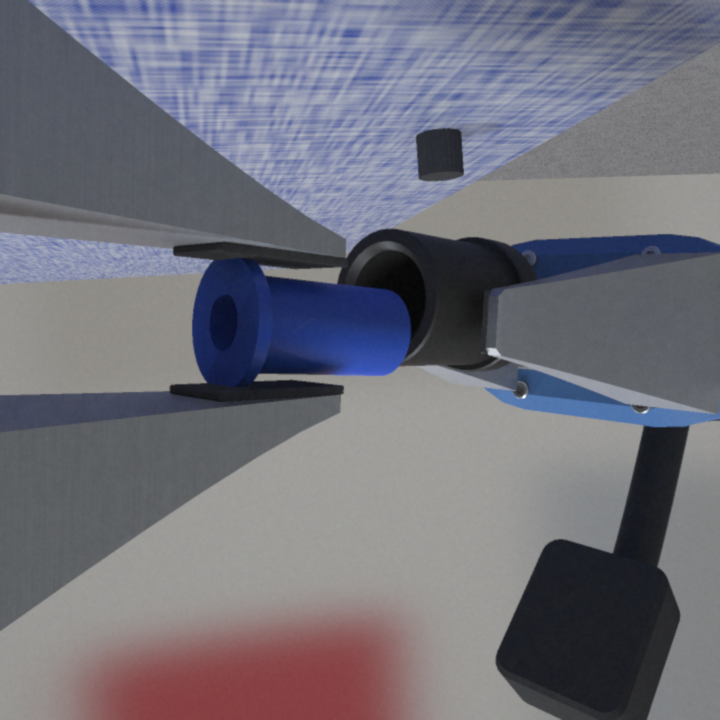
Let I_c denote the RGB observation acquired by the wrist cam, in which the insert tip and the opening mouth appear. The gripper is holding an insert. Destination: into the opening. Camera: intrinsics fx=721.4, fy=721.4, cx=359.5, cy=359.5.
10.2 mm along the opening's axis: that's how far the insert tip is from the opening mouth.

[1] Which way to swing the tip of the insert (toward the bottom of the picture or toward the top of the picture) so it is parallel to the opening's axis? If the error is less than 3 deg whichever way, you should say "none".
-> none
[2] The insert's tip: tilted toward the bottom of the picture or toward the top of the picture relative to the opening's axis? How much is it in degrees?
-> 1 deg down
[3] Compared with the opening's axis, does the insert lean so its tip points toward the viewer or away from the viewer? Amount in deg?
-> 8 deg toward
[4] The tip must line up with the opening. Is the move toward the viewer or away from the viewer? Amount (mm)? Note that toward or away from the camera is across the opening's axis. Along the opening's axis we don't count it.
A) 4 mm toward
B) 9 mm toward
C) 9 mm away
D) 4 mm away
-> C
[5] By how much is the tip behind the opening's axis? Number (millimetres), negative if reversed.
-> -9
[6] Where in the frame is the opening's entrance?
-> (382, 297)
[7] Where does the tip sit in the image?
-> (381, 332)
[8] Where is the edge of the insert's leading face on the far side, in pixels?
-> (354, 330)
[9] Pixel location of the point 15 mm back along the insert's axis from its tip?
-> (305, 327)
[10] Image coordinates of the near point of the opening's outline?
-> (420, 299)
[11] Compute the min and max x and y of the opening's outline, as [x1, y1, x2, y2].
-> [348, 249, 420, 345]
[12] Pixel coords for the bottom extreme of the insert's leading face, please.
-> (377, 375)
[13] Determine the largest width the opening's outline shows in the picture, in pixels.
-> 97
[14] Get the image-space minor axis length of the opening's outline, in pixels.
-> 72
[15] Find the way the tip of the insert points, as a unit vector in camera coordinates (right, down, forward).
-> [0.77, 0.03, 0.63]
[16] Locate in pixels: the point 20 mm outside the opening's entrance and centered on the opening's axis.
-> (301, 291)
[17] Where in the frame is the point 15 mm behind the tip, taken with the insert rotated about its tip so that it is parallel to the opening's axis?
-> (314, 330)
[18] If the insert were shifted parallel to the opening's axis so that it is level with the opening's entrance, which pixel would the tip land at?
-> (419, 333)
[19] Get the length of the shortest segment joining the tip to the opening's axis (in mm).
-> 11
